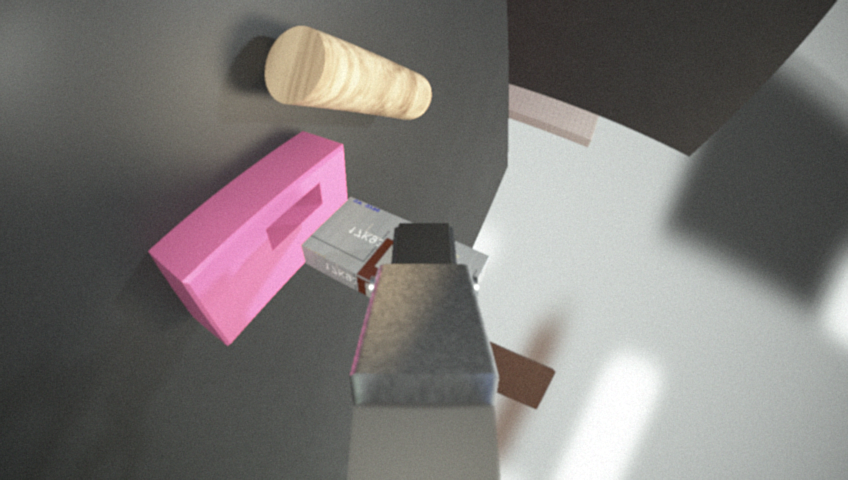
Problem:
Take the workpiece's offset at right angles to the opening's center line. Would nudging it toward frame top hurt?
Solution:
Yes
